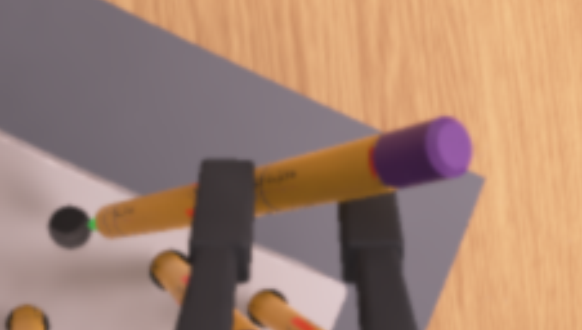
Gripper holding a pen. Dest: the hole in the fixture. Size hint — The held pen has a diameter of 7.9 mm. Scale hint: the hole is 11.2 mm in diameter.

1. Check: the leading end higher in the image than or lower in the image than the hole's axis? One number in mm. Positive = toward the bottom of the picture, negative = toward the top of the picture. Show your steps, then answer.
Leading end at [88, 226], hole at [70, 227]
Gap along the axis ≈ 10.8 mm
Pushed straight in, it lands at [85, 220]
Its miss has a component of 7.2 px toward the top of the picture
Scale that way ≈ 3.96 px/mm
Offset = 7.2 / 3.96 = 1.8 mm
Answer: -1.8

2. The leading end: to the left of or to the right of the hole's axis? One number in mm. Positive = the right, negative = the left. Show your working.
Leading end at [88, 226], hole at [70, 227]
Gap along the axis ≈ 10.8 mm
Pushed straight in, it lands at [85, 220]
Its miss has a component of 15.1 px to the right
Scale that way ≈ 4.0 px/mm
Offset = 15.1 / 4.0 = 3.8 mm
Answer: +3.8

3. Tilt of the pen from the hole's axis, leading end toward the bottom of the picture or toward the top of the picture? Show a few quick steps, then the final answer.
Leading end at [88, 226]
50 mm back along its center line: [182, 207]
If it were straight, that would be at [106, 260]
The difference has a component of 50.2 px toward the top of the picture
At about 5.31 px/mm, that's 50.2 / 5.31 = 9.5 mm
Its tail end leans asin(9.5 / 50) = 11° that way, so its leading end points toward the bottom of the picture
Answer: Down
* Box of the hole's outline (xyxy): [47, 205, 92, 249]
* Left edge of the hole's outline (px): [47, 227]
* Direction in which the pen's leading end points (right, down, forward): [-0.55, 0.32, 0.77]
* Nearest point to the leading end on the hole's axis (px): [72, 233]
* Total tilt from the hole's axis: 20 degrees
